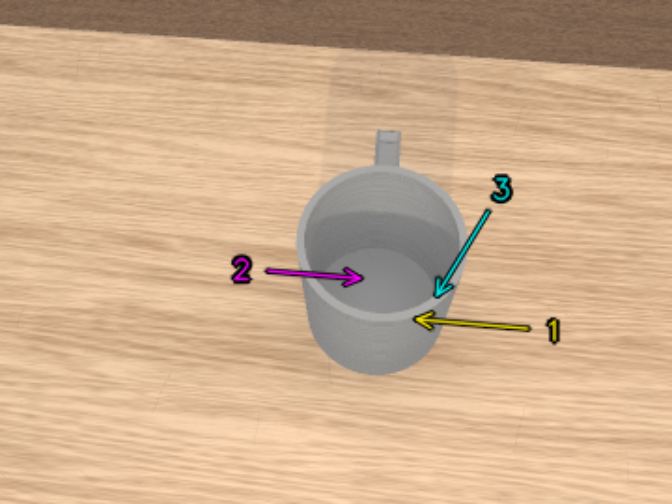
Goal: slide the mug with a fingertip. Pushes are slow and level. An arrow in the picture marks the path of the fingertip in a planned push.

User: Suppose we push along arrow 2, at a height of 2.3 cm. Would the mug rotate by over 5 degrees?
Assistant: No
